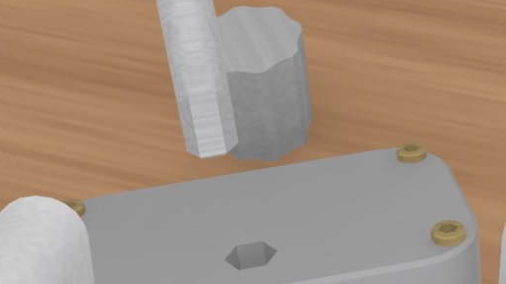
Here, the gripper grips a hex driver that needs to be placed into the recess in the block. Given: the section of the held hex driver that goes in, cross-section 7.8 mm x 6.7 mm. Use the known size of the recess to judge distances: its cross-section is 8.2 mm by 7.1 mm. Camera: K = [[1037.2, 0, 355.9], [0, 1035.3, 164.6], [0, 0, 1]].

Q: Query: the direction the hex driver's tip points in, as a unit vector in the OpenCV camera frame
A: [0.12, 0.90, 0.41]
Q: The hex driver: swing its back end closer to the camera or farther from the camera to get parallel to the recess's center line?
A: closer
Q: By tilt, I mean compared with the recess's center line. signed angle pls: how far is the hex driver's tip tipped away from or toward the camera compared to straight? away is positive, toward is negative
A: -3°
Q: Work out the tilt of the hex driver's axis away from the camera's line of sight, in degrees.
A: 68 degrees
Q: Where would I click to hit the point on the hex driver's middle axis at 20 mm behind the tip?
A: (188, 20)
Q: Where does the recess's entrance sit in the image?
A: (250, 255)
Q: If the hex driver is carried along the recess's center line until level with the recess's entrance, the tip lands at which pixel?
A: (231, 241)
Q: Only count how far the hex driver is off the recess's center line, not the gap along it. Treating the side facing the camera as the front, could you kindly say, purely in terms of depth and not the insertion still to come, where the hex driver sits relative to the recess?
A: Behind it
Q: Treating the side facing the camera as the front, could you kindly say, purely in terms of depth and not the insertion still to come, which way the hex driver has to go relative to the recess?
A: Toward the front
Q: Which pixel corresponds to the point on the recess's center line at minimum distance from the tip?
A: (233, 162)
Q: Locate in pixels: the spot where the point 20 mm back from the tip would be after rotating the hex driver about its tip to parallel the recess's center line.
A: (188, 23)
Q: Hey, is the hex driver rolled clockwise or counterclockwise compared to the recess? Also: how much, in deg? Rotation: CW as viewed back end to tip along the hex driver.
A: counterclockwise, 1 degree
